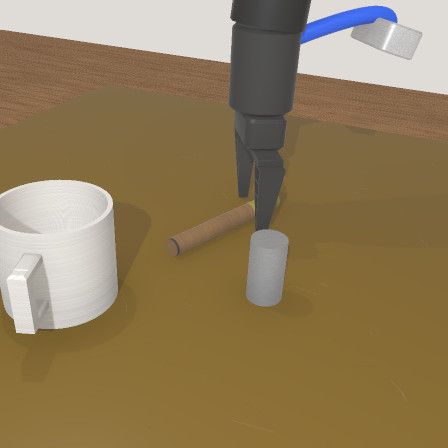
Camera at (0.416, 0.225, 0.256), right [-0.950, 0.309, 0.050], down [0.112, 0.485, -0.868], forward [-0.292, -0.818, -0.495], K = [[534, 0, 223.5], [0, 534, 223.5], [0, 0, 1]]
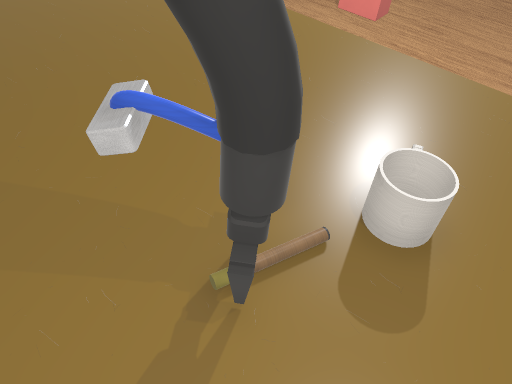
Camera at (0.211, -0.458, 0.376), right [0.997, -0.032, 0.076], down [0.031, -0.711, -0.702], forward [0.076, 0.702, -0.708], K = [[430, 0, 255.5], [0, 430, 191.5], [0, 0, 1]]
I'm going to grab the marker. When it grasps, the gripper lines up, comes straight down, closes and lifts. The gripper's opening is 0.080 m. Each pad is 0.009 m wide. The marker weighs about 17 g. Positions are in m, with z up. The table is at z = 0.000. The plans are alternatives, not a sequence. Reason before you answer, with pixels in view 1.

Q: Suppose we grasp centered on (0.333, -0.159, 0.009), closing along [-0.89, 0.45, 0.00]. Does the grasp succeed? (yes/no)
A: Open fingertips: (119, 240) and (209, 251)
Their height above the table: 0.009 m
Way in: clear.
The fingers overlap it by 0.007 m from their tips.
They only catch its edge, so the first finger pushes it aside.
Answer: no

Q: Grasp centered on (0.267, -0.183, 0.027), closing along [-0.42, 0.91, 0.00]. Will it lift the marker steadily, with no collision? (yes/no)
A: Open fingertips: (200, 191) and (259, 223)
Their height above the table: 0.027 m
Way in: clear.
Between the pads: nothing. They close 0.011 m short of it.
Answer: no
